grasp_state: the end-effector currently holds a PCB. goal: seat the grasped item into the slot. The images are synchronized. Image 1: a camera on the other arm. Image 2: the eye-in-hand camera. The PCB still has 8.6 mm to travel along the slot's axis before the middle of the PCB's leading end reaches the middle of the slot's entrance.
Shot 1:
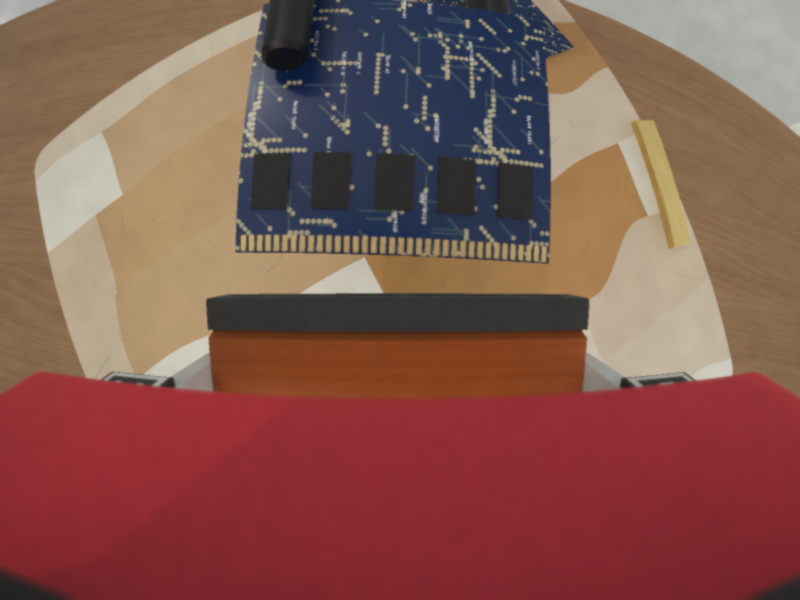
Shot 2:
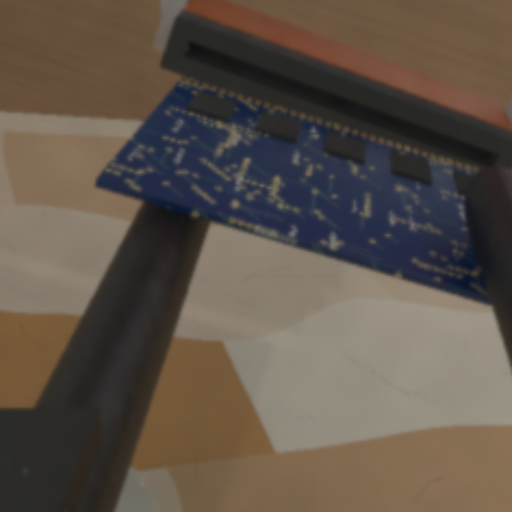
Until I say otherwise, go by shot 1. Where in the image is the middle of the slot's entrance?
(397, 295)
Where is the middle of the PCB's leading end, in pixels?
(394, 255)
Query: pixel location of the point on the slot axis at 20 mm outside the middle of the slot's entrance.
(397, 203)
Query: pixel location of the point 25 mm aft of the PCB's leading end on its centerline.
(398, 147)
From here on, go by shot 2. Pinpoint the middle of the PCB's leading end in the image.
(342, 129)
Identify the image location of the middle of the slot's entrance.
(343, 106)
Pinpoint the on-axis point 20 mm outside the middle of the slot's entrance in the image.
(344, 133)
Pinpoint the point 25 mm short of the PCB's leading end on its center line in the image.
(338, 165)
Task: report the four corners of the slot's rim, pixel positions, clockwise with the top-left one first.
(188, 40), (499, 154), (492, 169), (183, 56)
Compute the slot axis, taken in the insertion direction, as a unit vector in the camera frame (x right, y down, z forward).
[0.00, -0.29, 0.96]
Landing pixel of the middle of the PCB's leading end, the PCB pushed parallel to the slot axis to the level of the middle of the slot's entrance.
(342, 117)
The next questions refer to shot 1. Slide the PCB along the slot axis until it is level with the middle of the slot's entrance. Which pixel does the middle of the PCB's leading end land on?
(394, 294)
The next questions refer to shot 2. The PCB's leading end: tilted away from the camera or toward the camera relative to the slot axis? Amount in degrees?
2° away
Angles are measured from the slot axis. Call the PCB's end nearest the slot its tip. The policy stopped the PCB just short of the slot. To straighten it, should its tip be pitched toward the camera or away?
Its tip should be pitched toward the camera.
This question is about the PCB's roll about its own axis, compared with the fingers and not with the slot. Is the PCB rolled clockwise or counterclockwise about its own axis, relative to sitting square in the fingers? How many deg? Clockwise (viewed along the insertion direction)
17° clockwise
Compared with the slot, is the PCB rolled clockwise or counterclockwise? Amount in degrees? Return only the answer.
4° counterclockwise
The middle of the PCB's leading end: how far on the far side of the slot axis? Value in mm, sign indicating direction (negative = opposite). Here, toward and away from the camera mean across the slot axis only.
2.8
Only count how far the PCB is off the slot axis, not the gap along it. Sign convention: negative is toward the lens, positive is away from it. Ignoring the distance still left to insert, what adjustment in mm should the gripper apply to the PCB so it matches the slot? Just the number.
-2.8
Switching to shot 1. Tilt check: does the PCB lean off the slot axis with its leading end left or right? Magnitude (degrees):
2° left
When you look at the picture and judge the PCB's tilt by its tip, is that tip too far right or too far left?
The tip is too far left.
